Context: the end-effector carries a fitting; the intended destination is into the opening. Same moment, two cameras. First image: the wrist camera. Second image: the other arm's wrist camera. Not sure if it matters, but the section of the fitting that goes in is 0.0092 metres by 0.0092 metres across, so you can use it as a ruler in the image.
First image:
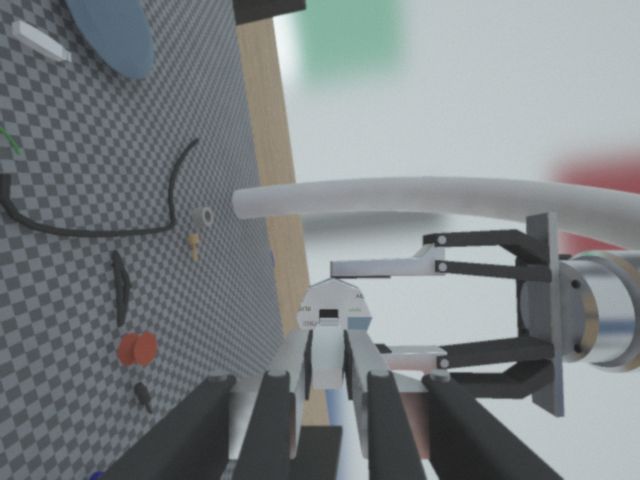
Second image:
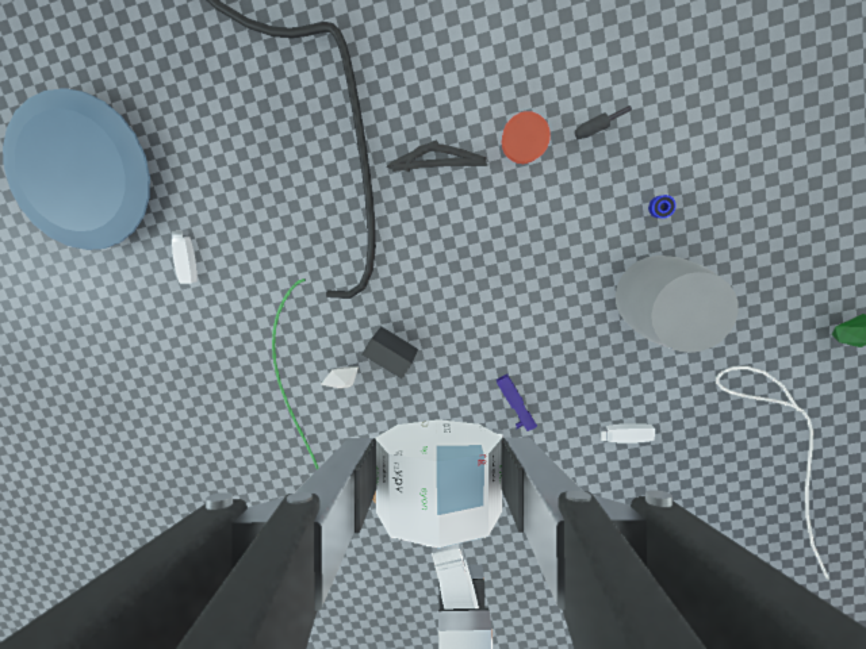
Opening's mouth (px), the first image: (328, 318)
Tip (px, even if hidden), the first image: (329, 326)
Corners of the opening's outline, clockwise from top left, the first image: (319, 309), (338, 309), (338, 328), (319, 328)
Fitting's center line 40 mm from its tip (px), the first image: (327, 373)
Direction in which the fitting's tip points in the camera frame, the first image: [0.03, -0.18, 0.98]
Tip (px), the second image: (445, 542)
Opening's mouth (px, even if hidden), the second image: (440, 509)
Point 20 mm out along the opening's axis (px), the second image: (440, 568)
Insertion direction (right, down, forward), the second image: [-0.01, -1.00, -0.07]
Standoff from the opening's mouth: 11.0 mm
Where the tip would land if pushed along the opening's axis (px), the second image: (445, 510)
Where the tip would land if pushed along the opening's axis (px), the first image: (329, 322)

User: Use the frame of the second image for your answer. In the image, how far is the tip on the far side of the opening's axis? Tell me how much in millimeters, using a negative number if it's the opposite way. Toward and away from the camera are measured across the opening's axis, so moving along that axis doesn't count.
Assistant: -0.2

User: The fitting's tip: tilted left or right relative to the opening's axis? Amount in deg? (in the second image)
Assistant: Left, 13 deg

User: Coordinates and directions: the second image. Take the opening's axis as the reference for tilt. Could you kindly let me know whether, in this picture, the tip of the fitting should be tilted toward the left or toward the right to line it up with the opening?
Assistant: The tip should be tilted toward the right.

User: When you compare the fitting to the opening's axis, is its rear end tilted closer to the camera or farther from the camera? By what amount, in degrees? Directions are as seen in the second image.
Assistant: Farther, 1 deg

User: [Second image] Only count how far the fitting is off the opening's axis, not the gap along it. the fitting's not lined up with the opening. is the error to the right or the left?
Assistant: to the right
